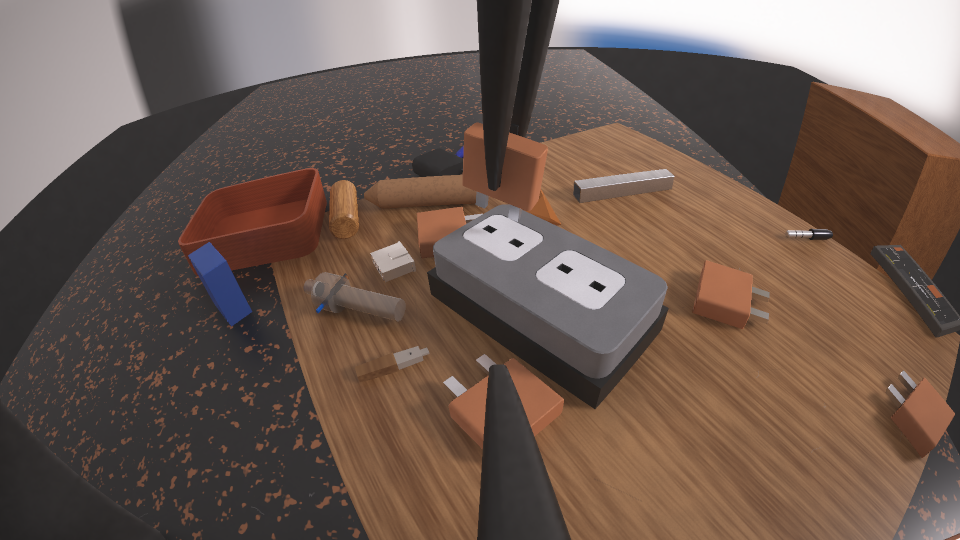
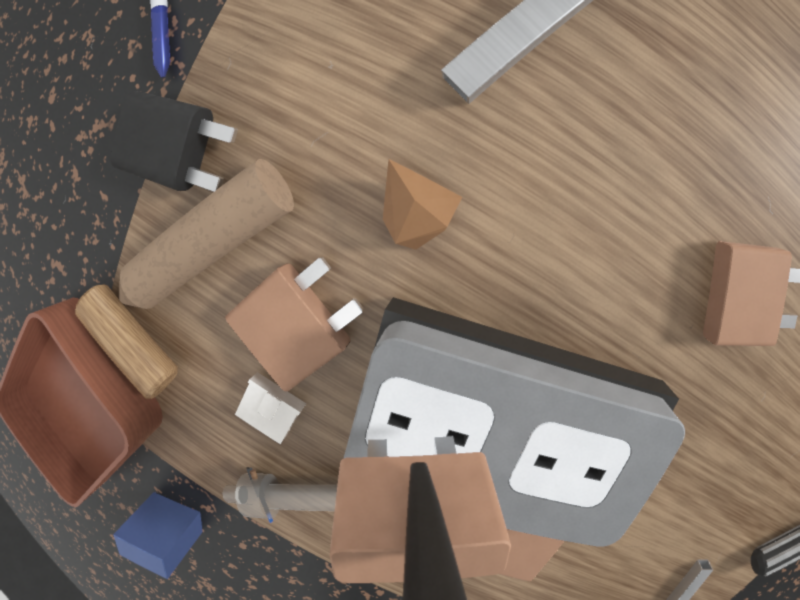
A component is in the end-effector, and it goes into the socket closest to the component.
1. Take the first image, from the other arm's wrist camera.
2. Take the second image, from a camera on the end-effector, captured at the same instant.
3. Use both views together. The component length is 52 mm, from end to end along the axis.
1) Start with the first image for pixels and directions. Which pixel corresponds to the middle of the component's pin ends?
(497, 212)

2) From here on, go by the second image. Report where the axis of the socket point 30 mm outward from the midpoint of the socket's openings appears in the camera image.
(418, 479)

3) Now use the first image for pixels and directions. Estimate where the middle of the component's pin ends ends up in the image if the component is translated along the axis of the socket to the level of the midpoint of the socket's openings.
(498, 231)

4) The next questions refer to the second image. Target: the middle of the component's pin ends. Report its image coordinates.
(410, 442)

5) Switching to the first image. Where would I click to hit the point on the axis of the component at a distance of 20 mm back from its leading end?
(500, 185)

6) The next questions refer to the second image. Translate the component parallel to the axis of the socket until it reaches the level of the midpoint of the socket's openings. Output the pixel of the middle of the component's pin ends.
(415, 421)

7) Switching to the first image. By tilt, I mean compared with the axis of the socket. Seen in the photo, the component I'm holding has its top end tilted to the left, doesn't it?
No

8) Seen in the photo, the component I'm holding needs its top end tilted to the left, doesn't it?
Yes

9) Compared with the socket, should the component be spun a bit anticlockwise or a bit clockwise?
clockwise

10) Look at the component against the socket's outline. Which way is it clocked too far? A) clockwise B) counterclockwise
B

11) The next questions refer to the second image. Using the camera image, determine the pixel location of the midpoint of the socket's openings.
(428, 429)

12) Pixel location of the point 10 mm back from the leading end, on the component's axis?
(412, 461)

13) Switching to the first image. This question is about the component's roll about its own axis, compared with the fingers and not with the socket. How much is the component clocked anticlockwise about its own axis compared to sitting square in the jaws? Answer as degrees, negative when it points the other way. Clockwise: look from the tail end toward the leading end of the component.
0

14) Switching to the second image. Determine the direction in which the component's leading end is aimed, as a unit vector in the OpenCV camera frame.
[-0.03, -0.34, 0.94]

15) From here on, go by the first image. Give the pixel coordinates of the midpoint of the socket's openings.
(502, 235)

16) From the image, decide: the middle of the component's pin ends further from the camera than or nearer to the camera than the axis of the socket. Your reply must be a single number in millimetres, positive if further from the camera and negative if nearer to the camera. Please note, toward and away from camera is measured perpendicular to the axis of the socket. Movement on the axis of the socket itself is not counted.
5.1

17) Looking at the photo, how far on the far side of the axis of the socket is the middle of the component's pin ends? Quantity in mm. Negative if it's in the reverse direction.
5.1

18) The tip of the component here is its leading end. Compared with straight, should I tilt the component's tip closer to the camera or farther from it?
Closer to the camera.

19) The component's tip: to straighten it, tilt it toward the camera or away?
Toward, by 9°.

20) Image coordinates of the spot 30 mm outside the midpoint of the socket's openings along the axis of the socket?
(501, 193)
